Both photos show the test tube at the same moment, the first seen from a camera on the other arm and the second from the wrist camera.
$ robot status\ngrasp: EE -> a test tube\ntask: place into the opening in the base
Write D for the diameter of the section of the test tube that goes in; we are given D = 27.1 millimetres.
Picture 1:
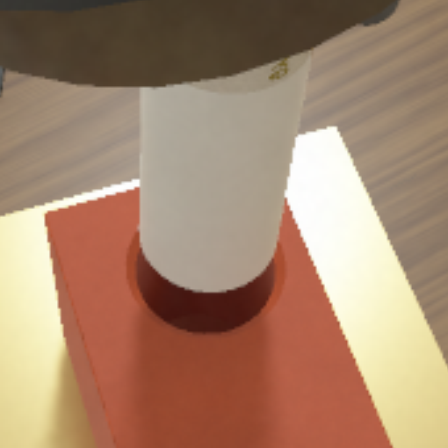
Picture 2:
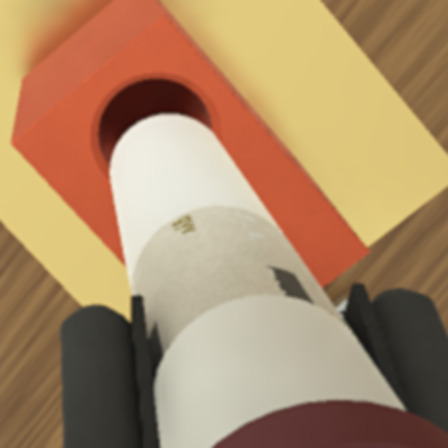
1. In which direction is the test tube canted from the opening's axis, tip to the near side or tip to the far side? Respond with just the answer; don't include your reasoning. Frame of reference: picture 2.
Far side
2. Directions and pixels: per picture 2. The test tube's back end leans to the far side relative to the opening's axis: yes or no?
No
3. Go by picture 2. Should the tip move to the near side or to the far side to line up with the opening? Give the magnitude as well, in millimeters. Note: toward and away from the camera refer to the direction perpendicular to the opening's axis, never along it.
2.4 mm to the near side
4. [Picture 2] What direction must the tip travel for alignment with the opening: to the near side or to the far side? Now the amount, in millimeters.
2.4 mm to the near side
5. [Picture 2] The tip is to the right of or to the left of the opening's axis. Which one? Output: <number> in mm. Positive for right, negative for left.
0.1
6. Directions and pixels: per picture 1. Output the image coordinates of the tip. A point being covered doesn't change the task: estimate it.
(207, 234)
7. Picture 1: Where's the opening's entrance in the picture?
(205, 265)
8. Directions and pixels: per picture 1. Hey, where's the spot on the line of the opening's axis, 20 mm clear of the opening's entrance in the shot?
(208, 219)
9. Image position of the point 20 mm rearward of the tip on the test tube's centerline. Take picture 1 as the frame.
(213, 177)
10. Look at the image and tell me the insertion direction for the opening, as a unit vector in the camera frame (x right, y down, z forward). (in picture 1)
[0.07, 0.51, 0.85]
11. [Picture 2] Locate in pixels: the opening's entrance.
(156, 136)
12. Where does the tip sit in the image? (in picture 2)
(168, 170)
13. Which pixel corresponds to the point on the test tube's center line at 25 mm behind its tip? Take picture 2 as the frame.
(183, 207)
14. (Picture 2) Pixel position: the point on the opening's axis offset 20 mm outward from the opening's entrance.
(165, 164)
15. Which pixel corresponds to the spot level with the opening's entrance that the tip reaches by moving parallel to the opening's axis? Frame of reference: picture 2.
(159, 144)
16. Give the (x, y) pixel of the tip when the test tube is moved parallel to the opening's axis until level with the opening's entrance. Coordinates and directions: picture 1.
(205, 275)
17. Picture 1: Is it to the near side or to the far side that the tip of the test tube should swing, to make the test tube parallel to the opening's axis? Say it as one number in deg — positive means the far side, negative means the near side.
3.6
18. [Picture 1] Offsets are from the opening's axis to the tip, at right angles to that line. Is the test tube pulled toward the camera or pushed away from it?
pulled
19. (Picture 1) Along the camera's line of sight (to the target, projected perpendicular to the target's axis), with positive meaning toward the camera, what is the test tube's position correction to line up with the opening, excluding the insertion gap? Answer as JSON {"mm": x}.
{"mm": -2.4}
